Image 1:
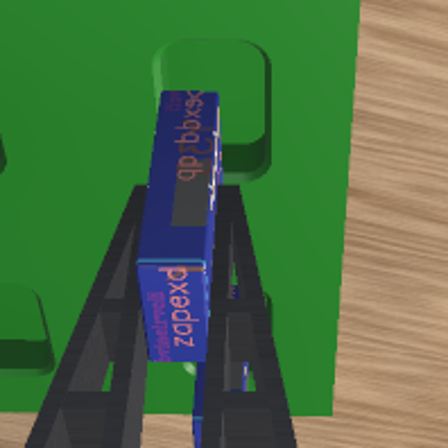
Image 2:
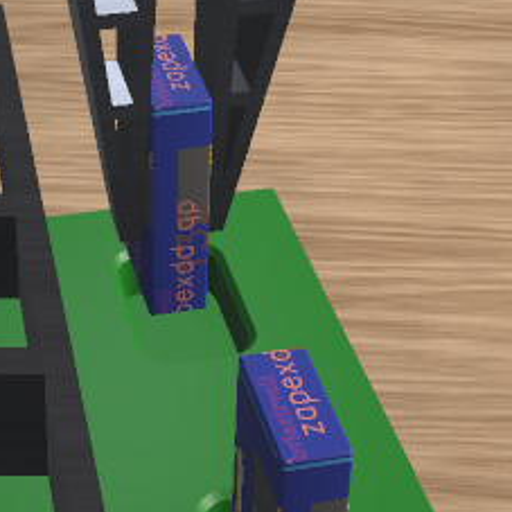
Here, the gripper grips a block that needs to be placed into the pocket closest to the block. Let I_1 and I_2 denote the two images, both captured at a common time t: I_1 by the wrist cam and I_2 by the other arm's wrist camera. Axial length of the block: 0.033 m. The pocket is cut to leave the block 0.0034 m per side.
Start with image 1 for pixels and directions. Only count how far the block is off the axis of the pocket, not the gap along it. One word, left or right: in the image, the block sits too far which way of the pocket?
left
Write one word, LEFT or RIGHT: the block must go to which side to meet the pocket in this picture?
RIGHT
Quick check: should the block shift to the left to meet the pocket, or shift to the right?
It should shift to the right.
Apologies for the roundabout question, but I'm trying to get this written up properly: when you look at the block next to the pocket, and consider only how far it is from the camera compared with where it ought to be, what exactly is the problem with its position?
It's too far from the camera
